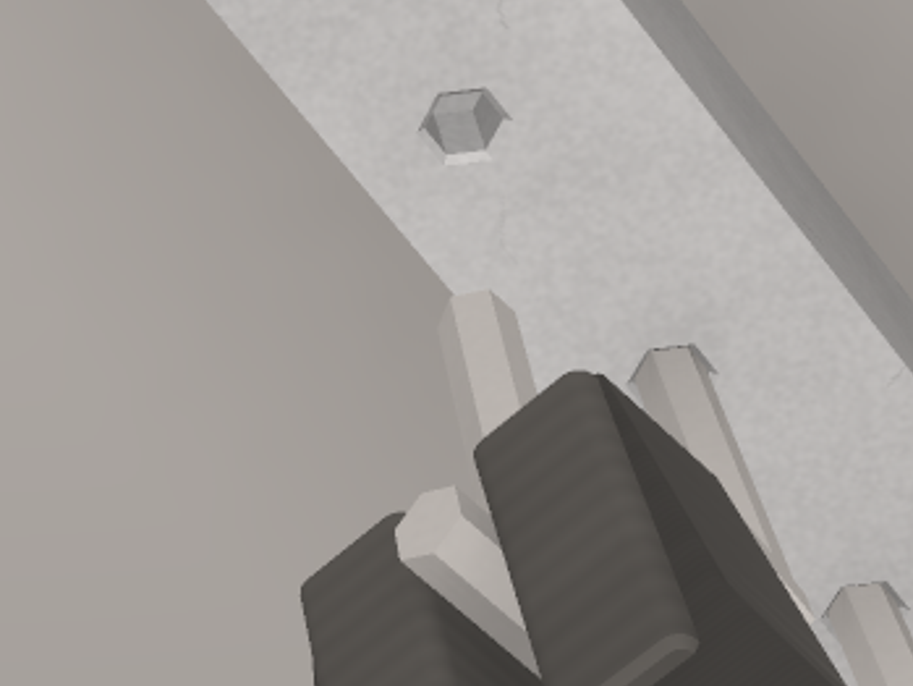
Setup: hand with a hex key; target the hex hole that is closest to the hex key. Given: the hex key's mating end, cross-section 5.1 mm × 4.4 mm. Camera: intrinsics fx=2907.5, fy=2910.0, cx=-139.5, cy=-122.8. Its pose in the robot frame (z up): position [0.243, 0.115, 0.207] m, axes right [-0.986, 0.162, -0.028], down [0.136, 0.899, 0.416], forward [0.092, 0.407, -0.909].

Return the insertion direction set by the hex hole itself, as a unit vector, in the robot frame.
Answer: [0.00, 0.00, -1.00]
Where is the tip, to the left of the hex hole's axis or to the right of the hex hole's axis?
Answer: Left
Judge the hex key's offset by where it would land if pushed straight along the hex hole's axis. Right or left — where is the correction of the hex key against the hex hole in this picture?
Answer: Right
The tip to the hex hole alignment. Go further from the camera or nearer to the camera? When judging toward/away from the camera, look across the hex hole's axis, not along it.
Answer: Nearer
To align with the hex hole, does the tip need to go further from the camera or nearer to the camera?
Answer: Nearer
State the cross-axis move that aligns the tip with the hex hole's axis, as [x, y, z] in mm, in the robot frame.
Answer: [-1.9, -7.0, 0.0]
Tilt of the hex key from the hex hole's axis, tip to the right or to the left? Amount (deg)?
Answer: Right, 1.5 deg
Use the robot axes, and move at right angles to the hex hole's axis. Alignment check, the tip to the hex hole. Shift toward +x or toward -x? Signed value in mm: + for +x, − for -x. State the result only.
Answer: -2
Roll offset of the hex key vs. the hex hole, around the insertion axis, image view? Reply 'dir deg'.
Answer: ccw 7.4
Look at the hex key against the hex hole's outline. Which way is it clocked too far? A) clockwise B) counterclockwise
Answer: B
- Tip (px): [475, 317]
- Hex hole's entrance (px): [465, 127]
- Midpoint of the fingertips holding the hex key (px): [510, 544]
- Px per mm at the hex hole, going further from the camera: 12.7
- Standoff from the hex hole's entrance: 12 mm
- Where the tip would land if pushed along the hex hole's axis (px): [445, 217]
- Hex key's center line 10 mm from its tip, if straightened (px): [501, 406]
